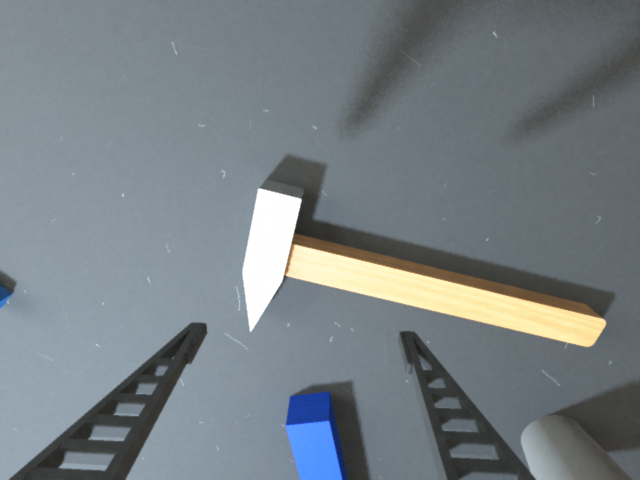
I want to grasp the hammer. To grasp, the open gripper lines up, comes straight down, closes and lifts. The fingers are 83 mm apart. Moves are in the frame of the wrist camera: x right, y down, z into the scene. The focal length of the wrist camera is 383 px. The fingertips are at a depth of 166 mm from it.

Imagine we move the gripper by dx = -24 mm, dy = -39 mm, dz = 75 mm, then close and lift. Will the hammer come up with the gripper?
No

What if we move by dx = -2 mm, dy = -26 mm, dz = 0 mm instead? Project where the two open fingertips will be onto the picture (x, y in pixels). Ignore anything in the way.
(202, 269) and (393, 276)
